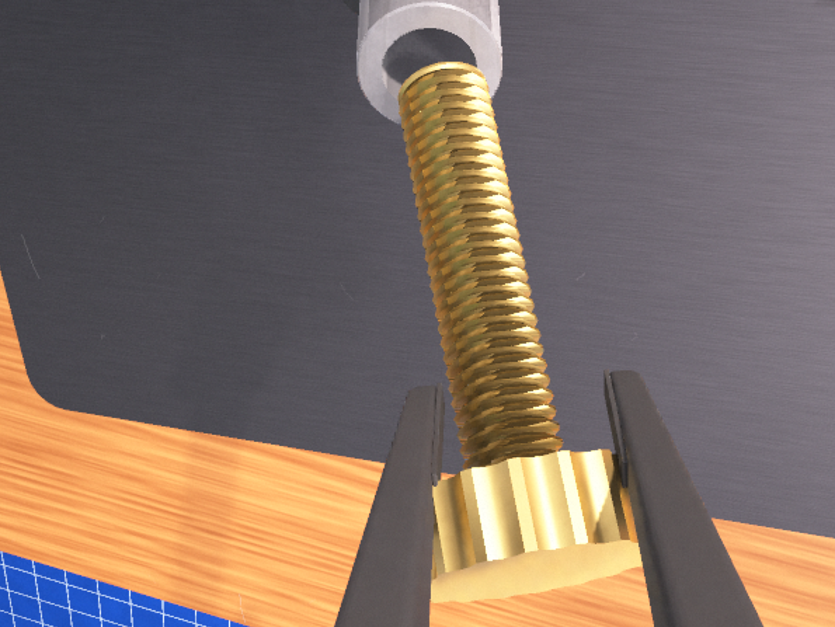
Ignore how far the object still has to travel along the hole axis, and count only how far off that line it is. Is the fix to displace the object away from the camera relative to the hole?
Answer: No
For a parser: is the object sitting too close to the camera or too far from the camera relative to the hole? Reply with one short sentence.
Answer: It is too far from the camera.
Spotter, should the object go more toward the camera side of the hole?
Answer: Yes
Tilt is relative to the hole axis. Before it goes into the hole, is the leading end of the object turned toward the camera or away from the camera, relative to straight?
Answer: toward
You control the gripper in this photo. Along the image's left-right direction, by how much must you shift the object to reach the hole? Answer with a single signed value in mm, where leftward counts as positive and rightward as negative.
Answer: +2 mm
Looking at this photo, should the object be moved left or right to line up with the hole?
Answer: It should be moved left.
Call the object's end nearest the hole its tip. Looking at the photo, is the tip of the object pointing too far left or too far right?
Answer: It's pointing too far left.
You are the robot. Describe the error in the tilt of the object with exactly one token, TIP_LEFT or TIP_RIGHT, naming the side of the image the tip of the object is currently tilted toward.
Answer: TIP_LEFT
